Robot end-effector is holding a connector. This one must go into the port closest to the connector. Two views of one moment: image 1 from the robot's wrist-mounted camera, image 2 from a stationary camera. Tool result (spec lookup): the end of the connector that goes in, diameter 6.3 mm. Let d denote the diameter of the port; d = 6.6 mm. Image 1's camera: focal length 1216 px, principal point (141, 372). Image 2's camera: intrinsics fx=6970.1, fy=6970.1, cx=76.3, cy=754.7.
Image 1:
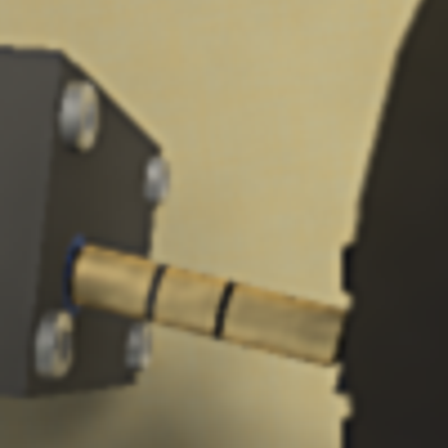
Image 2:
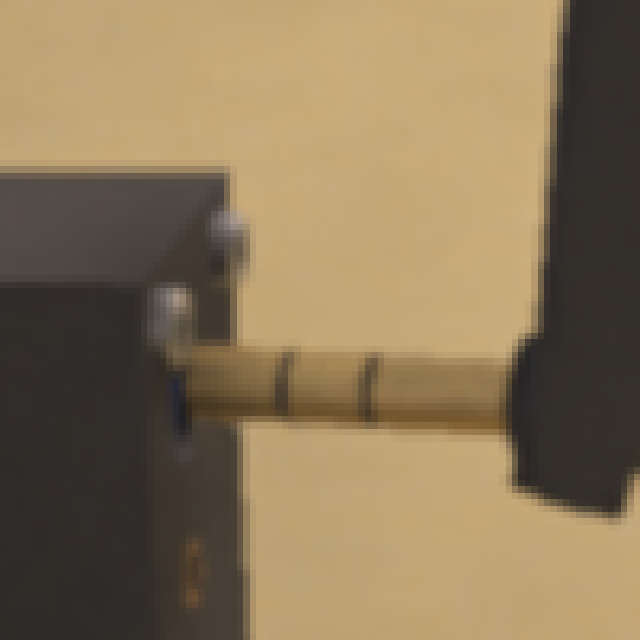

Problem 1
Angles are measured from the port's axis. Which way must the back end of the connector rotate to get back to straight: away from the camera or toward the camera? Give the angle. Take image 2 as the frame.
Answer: Away from the camera, 8°

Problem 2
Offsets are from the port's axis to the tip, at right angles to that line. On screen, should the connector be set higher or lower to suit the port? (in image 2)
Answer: lower

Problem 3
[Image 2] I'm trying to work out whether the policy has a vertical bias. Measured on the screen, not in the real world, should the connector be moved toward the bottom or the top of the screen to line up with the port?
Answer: Bottom

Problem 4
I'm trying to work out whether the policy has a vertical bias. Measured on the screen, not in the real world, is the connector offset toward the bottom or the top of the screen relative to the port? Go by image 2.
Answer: Top

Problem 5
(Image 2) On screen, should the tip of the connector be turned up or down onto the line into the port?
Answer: down

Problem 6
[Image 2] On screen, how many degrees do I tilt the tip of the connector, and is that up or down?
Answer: 2°, down
